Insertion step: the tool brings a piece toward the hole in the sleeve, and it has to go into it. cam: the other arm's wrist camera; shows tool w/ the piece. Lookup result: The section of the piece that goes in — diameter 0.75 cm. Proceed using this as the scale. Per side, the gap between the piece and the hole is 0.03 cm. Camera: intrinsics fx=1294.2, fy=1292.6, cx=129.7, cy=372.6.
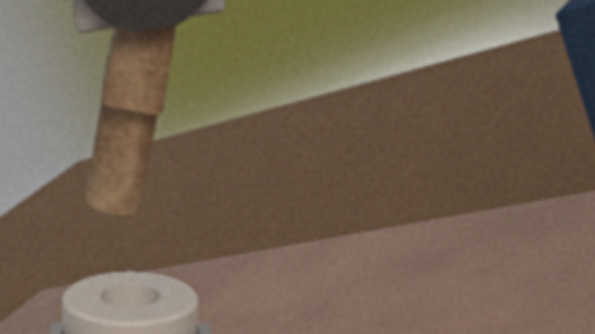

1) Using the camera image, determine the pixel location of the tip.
x=112, y=203

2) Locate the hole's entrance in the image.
x=130, y=295

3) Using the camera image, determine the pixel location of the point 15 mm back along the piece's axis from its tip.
x=131, y=96

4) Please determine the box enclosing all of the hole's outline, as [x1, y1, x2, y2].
[99, 284, 160, 307]

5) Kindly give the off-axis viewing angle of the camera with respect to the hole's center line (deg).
67

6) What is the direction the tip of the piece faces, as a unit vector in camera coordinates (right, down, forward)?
[-0.17, 0.84, 0.51]

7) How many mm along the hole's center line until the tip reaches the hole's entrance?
10 mm

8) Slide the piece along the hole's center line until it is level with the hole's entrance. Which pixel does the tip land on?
x=112, y=276

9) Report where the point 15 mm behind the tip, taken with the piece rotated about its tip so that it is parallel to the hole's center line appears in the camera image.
x=111, y=91

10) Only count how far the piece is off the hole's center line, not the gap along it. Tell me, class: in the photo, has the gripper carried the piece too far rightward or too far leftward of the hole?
It has carried it too far leftward.

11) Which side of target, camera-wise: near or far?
Far.

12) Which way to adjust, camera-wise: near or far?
Near.

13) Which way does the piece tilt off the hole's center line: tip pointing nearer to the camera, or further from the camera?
further

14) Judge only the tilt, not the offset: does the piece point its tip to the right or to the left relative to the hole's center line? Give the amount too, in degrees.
10° left

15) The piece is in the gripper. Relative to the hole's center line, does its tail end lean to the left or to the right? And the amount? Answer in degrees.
10° right
